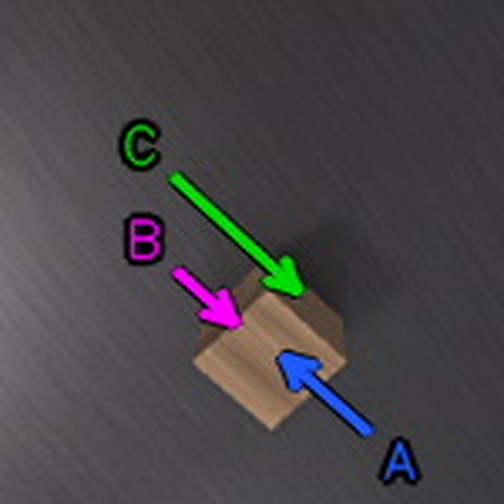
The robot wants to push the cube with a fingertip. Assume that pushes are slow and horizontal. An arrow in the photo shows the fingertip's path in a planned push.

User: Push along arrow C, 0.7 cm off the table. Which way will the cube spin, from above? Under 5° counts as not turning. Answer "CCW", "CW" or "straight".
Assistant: CW
